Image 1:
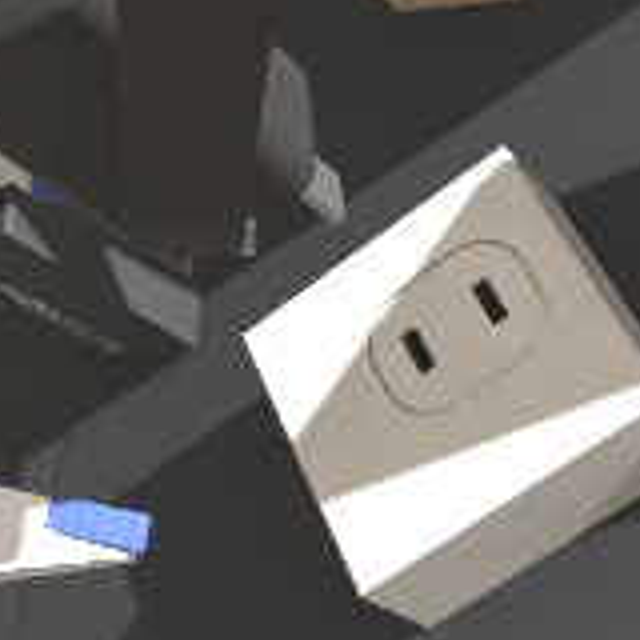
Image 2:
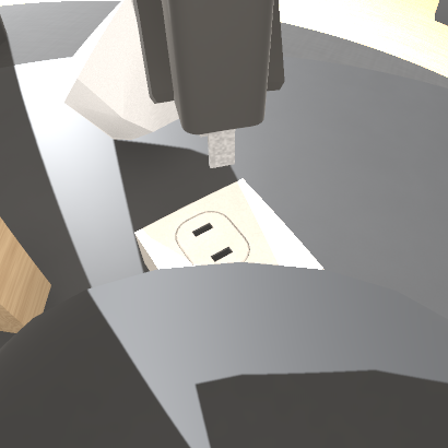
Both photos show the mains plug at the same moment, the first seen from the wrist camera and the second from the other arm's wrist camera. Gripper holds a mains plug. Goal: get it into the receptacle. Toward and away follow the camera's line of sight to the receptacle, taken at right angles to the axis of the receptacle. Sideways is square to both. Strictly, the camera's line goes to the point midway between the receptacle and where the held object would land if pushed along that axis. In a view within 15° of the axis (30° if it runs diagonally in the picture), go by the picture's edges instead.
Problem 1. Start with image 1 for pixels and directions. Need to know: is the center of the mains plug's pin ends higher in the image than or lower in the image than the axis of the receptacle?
Lower
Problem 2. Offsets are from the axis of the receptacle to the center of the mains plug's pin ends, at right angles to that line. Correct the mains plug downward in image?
No
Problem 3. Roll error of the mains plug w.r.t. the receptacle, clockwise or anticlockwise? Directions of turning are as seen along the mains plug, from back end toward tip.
Clockwise
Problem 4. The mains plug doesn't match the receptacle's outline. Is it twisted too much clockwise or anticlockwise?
clockwise
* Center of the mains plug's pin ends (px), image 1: (293, 218)
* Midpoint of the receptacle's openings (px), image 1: (453, 326)
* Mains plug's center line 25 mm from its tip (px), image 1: (178, 127)
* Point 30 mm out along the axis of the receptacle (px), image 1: (353, 246)
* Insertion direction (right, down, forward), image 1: [0.57, 0.39, 0.72]
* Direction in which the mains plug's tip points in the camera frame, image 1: [0.58, 0.40, 0.71]
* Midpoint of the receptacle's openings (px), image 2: (212, 241)
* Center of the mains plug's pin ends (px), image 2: (216, 149)
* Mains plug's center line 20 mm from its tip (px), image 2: (213, 87)
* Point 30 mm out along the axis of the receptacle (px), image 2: (209, 184)
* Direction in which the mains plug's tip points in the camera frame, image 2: [0.01, 0.41, 0.91]
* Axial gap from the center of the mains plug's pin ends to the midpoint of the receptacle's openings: 44.2 mm
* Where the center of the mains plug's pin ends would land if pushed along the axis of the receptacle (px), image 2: (217, 242)
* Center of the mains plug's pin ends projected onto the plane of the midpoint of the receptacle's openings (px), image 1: (449, 339)
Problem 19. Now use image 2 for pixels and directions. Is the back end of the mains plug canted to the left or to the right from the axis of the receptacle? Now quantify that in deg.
1° left
